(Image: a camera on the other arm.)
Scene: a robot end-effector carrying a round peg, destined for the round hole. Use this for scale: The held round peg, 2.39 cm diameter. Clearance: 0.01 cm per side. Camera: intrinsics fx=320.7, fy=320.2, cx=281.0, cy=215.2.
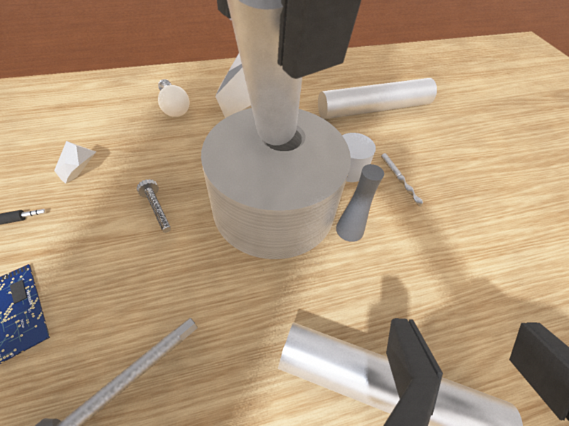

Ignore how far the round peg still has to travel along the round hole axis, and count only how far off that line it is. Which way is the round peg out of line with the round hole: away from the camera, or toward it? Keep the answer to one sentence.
It is out of line toward the camera.
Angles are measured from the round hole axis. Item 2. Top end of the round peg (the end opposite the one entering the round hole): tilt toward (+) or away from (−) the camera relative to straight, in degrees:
30°
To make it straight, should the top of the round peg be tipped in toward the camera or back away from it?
It should be tipped 30 degrees back away from the camera.
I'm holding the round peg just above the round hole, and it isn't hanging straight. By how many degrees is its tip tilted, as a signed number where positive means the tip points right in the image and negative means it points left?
2°
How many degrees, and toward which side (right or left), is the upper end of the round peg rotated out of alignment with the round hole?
2° to the left
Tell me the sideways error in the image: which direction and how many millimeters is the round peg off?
Left, 4.3 mm
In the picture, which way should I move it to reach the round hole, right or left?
right
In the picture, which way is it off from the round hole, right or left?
left
